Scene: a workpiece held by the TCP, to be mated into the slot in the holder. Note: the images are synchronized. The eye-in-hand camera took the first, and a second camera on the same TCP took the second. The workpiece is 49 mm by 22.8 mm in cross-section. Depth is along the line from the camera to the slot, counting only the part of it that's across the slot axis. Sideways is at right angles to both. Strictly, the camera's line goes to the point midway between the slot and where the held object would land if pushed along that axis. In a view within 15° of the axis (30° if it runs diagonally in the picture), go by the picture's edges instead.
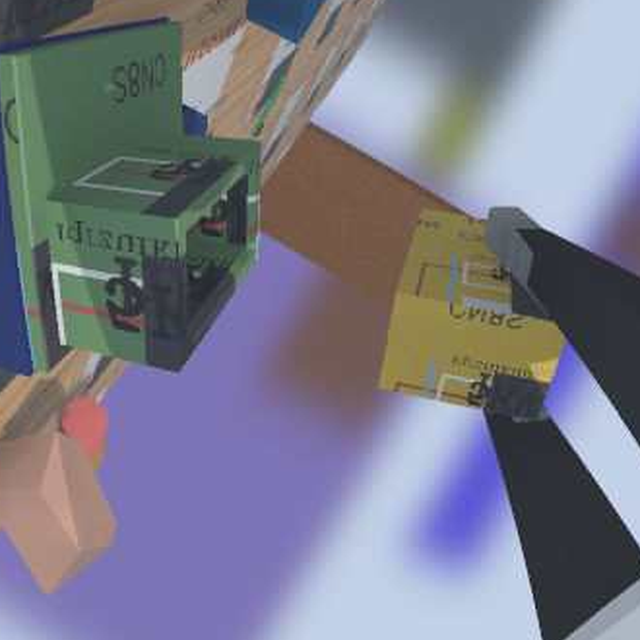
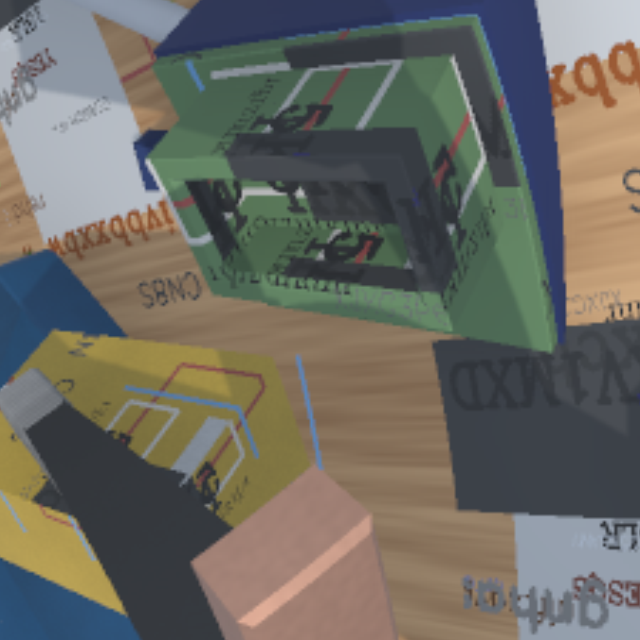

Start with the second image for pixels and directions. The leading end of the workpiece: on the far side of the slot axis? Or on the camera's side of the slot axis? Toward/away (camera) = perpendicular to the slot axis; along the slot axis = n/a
camera's side

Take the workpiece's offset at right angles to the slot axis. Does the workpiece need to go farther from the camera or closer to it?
Farther from the camera, by 4.8 mm.

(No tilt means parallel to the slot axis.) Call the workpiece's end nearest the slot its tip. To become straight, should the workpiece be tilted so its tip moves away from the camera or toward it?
It should be tilted so its tip moves toward the camera.

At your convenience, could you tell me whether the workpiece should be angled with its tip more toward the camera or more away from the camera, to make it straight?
Toward
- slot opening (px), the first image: (226, 243)
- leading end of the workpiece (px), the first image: (403, 288)
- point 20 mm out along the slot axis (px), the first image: (304, 254)
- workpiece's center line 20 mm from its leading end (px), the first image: (485, 304)
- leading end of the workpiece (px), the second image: (176, 392)
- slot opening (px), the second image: (293, 238)
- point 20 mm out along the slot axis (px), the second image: (243, 307)
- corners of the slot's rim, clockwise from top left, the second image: (179, 186), (379, 189), (415, 300), (222, 276)
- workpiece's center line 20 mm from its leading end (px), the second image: (110, 479)
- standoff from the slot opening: 45.0 mm
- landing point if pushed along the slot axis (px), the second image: (300, 224)
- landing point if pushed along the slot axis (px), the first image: (222, 260)

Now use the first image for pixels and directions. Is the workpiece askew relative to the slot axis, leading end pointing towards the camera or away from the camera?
away

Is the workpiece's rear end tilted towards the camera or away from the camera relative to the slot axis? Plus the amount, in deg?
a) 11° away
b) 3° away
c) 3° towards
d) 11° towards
c
